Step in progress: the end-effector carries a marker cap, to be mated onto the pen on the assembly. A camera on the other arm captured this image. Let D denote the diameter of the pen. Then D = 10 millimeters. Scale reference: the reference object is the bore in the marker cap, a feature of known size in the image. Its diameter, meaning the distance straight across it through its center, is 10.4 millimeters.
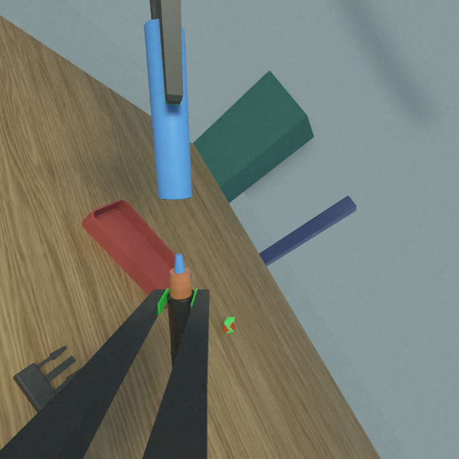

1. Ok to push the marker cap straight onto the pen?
Yes. It's lined up and straight, so push it straight on.
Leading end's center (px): [175, 197]
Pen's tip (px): [178, 255]
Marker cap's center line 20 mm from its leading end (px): [171, 145]
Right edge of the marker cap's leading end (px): [191, 196]
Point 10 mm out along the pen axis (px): [177, 233]

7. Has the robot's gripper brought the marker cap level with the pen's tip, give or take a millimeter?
No
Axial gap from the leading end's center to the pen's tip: 25.4 mm
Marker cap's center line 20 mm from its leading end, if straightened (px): [171, 145]
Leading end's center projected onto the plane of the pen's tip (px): [178, 255]
